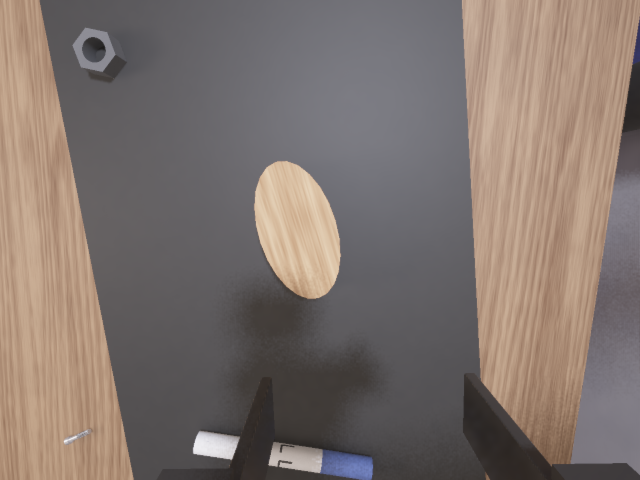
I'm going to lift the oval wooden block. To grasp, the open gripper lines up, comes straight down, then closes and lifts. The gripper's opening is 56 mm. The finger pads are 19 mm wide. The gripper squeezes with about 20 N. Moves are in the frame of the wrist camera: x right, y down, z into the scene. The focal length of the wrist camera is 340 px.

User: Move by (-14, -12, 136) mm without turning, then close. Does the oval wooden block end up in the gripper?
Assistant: No

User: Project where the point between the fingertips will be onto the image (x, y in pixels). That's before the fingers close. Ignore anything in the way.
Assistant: (320, 292)

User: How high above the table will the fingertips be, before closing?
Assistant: 24 mm

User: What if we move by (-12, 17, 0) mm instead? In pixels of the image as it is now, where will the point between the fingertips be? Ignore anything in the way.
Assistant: (328, 462)

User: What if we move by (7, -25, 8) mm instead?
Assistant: (387, 315)

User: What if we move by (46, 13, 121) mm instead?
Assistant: (412, 335)

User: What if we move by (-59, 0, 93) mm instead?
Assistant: (241, 325)
